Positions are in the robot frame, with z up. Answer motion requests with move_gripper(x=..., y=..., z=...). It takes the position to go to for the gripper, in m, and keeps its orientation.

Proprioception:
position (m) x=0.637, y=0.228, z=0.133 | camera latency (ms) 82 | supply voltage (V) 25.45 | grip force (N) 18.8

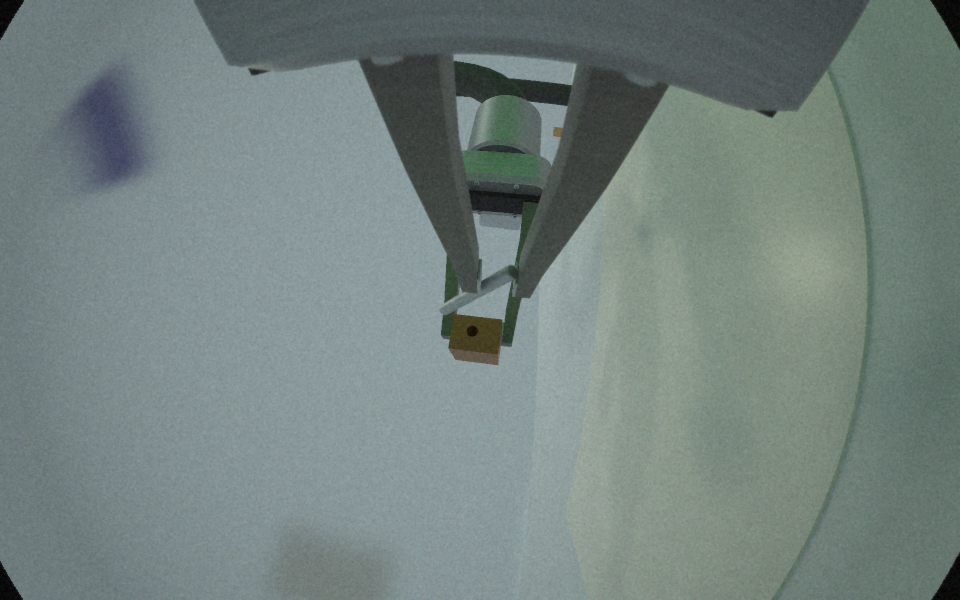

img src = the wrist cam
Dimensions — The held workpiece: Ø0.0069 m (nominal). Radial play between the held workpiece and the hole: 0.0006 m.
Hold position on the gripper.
move_gripper(x=0.637, y=0.228, z=0.133)
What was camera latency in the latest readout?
82 ms
